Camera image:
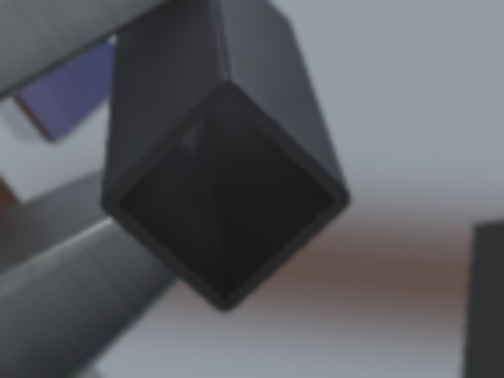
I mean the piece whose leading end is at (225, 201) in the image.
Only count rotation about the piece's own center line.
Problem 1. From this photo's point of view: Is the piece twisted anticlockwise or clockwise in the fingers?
anticlockwise
